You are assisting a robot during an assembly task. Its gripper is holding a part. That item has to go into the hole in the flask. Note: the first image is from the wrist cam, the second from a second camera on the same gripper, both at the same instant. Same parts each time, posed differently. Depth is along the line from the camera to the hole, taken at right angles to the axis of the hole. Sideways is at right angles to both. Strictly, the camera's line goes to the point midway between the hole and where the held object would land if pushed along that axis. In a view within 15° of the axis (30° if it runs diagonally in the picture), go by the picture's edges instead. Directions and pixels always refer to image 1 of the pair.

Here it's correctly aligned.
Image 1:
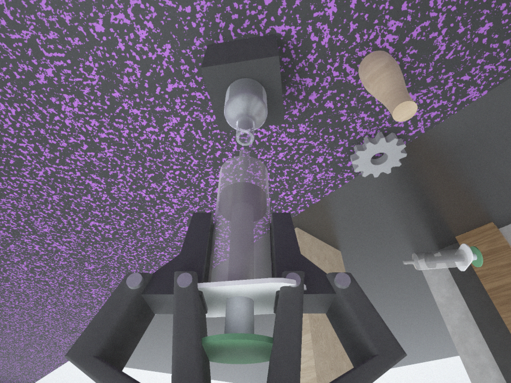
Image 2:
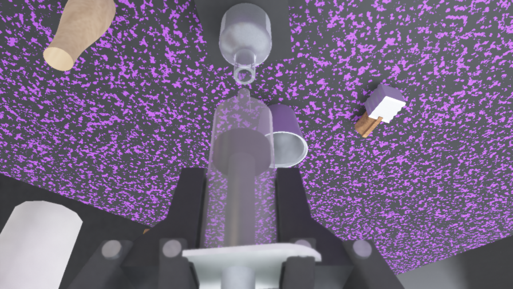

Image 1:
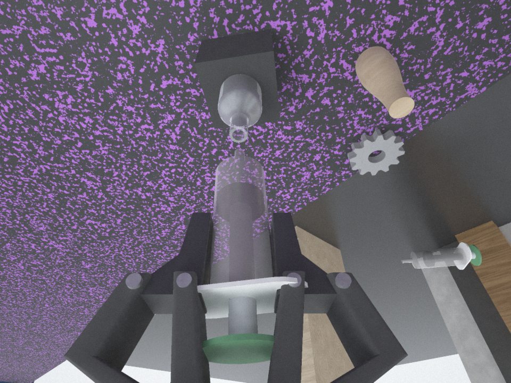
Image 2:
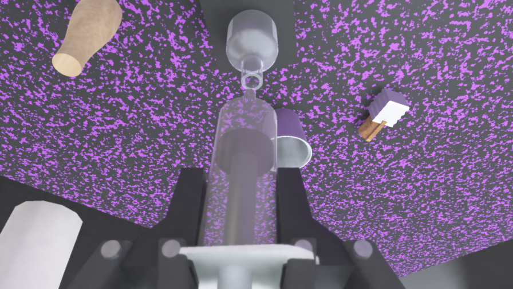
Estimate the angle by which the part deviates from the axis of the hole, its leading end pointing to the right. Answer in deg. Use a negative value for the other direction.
-2

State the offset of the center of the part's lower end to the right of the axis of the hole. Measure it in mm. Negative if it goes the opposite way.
0.9

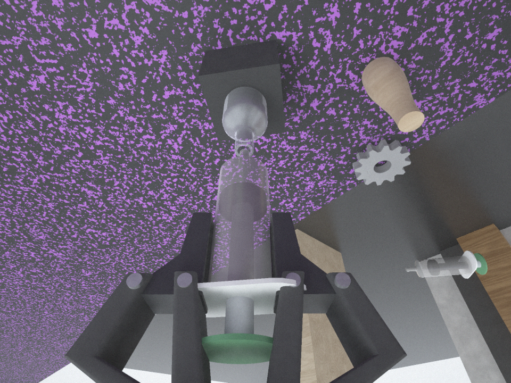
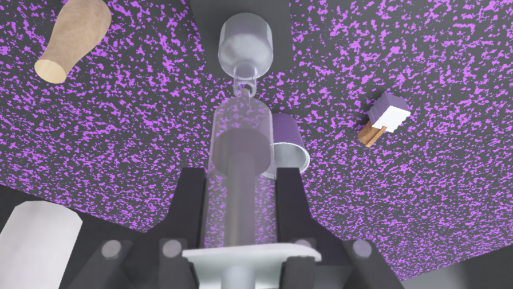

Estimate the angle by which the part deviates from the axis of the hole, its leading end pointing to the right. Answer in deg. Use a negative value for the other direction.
0

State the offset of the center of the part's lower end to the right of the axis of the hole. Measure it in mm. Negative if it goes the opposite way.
0.4

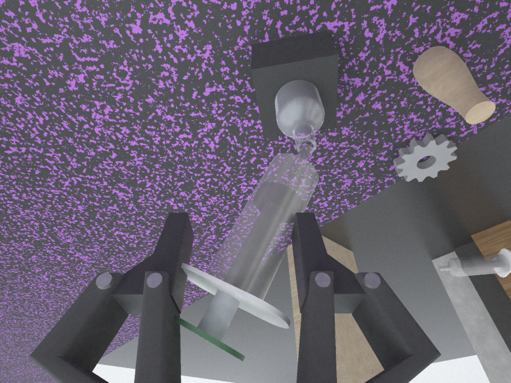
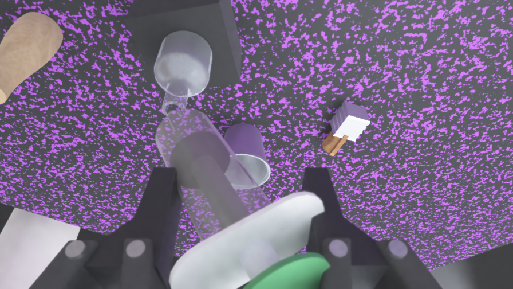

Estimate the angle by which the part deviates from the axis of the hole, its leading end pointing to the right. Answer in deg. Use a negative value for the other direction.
29

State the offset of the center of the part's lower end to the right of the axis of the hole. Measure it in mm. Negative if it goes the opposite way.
0.4

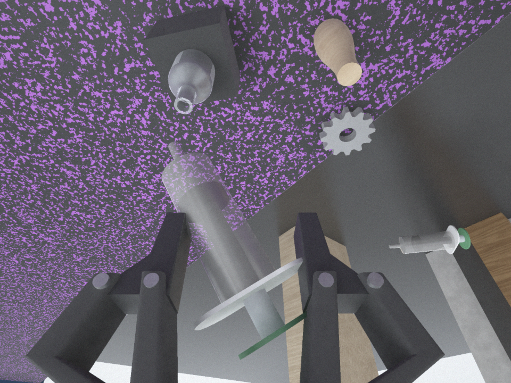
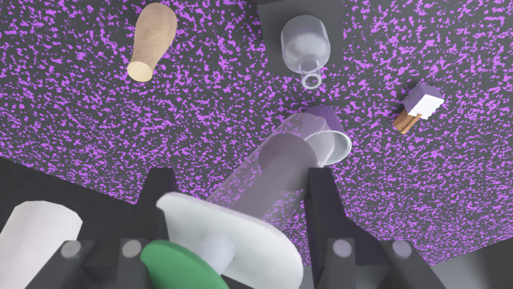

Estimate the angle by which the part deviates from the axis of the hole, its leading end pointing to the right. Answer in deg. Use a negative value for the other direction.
-32

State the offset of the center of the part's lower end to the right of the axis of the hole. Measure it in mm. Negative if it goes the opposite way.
0.9
